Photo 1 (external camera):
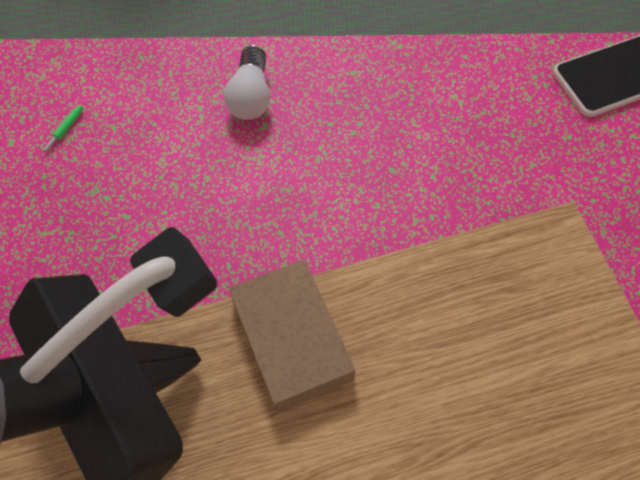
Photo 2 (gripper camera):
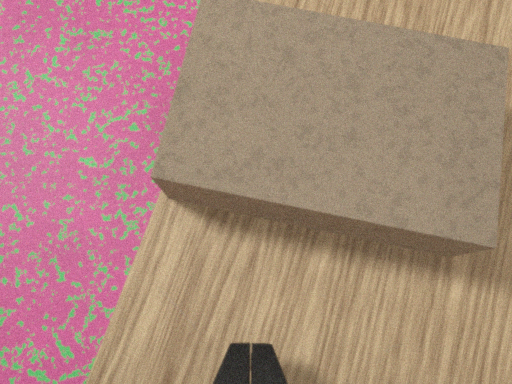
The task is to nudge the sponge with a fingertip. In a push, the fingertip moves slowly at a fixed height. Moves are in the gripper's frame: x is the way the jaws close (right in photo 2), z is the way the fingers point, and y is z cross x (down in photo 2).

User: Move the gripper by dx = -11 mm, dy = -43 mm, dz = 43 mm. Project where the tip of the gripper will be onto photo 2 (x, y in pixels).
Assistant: (223, 162)

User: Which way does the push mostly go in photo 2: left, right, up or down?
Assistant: up

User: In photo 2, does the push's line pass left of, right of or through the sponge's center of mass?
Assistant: Left of it

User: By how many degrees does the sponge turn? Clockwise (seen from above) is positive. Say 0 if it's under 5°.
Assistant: 14
